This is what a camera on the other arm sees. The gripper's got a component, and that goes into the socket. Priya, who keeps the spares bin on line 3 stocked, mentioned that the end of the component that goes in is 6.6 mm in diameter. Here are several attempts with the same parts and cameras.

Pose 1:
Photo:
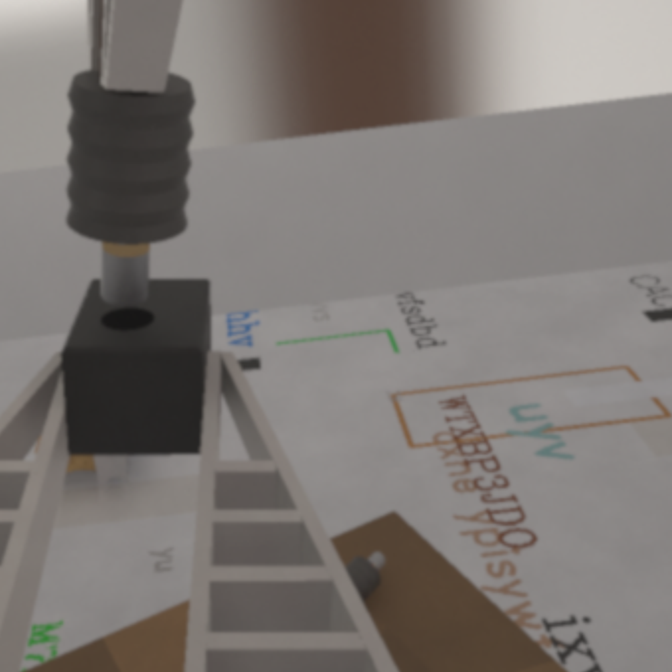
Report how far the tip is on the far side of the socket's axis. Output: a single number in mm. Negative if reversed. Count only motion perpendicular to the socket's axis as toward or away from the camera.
+2
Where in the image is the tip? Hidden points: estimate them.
(124, 295)

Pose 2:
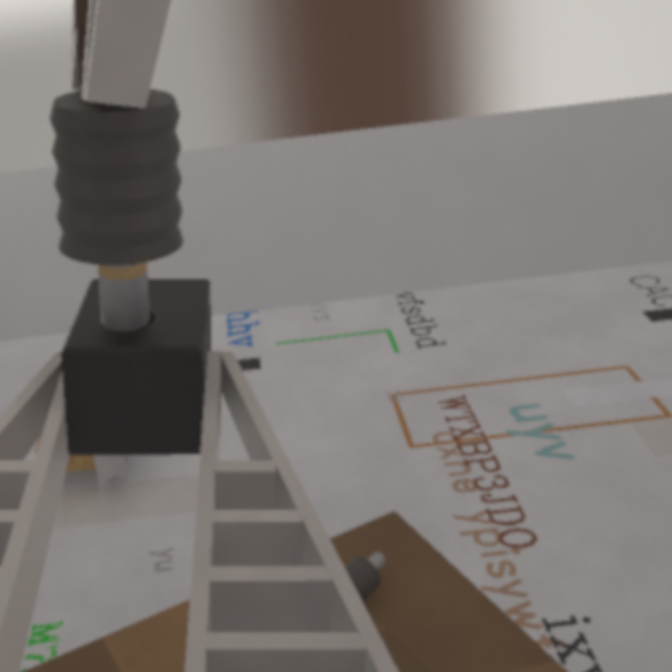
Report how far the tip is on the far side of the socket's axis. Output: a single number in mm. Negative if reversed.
-2
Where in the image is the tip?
(125, 321)

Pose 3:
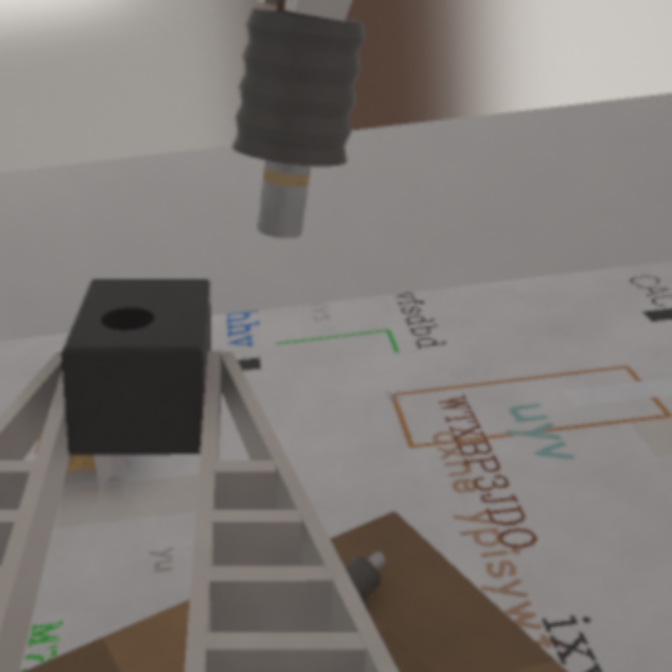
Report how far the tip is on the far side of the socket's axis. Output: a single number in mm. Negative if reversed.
+7
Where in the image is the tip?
(279, 232)

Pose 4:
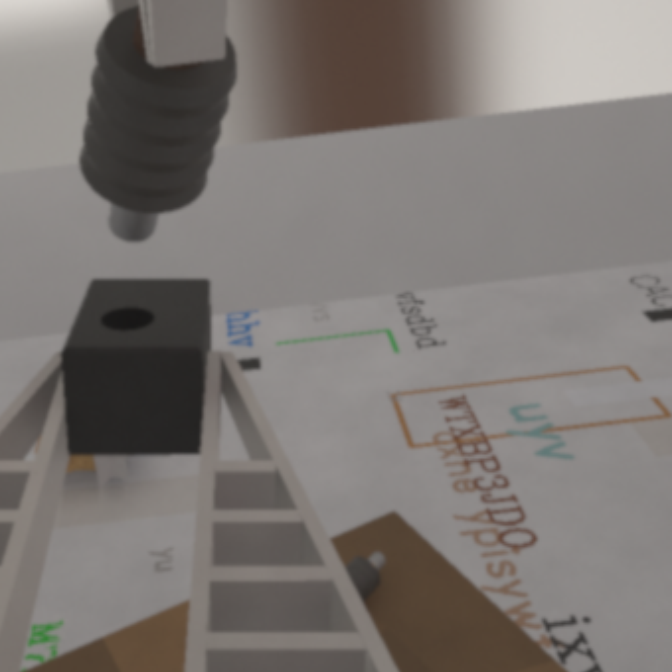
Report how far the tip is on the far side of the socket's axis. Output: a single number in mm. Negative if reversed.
+1
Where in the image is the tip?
(131, 224)
